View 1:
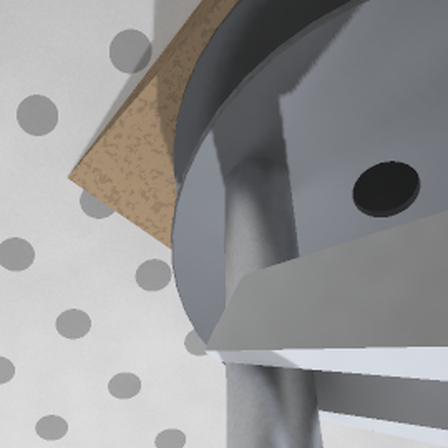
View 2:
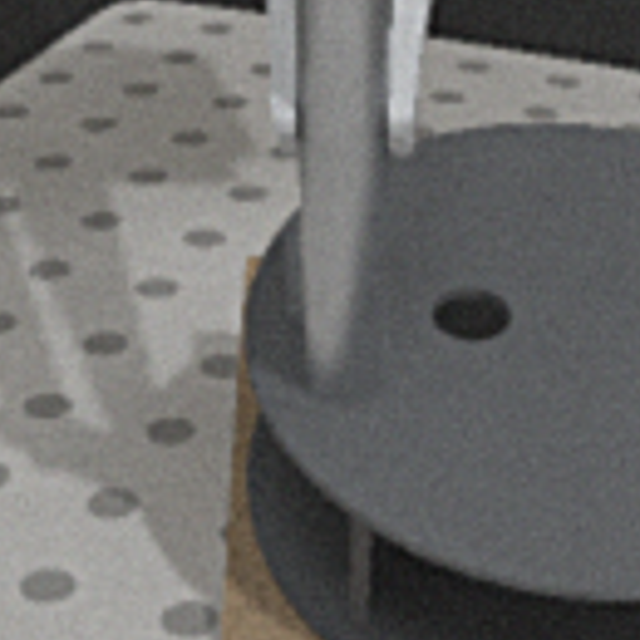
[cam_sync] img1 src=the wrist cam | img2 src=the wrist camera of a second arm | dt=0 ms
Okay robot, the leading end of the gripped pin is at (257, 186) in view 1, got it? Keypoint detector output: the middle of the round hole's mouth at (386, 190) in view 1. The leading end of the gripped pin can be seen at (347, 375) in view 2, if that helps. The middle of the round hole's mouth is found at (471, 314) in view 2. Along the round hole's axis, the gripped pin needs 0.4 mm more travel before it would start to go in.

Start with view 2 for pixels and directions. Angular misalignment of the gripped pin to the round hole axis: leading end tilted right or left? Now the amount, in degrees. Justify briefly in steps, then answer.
Leading end at (347, 375)
50 mm back along its center line: (343, 131)
If it were straight, that would be at (357, 131)
The difference has a component of 13.9 px left
At about 6.84 px/mm, that's 13.9 / 6.84 = 2.0 mm
Its tail end leans asin(2.0 / 50) = 2° that way, so its leading end points right
Answer: 2° right
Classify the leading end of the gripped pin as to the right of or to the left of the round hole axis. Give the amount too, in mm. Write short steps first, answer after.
Leading end at (347, 375), round hole at (471, 314)
Gap along the axis ≈ 0.4 mm
Pushed straight in, it lands at (347, 377)
Its miss has a component of 119.5 px left
Scale that way ≈ 5.95 px/mm
Offset = 119.5 / 5.95 = 20.1 mm
Answer: 20.1 mm left
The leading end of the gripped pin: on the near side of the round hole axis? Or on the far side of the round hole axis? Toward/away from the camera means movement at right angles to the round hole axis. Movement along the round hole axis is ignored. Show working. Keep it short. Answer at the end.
View 2: leading end at (347, 375), round hole at (471, 314)
View 1: leading end at (257, 186), round hole at (386, 190)
Let g be the gap along the axis, d the offset away from view 2's camera, and s the offset to the right in view 2
s ≈ -20.1 mm
In view 2 it looks -12.1 mm out along the axis: 0.75 g + 0.67 d + 0.03 s = -12.1
In view 1 it looks -23.9 mm across the axis (right is positive): 0.93 d + 0.36 s = -23.9
Solving: g = 0.7 mm, d = -17.9 mm
Answer: Near side
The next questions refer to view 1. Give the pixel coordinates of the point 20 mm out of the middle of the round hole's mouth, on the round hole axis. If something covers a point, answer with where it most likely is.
(405, 248)
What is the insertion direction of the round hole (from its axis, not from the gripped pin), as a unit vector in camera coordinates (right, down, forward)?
[0.05, -0.69, 0.72]
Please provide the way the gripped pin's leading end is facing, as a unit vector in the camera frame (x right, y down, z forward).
[0.08, -0.67, 0.74]
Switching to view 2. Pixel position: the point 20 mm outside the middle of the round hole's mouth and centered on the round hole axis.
(480, 224)
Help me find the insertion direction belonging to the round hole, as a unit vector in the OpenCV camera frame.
[-0.09, 0.62, 0.78]
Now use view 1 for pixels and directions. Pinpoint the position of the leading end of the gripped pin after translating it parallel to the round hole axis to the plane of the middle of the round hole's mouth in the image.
(257, 185)
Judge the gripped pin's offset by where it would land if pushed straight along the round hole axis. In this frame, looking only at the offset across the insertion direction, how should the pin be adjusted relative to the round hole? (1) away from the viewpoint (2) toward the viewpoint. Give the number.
1
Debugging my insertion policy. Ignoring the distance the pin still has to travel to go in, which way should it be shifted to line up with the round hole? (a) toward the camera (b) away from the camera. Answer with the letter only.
b
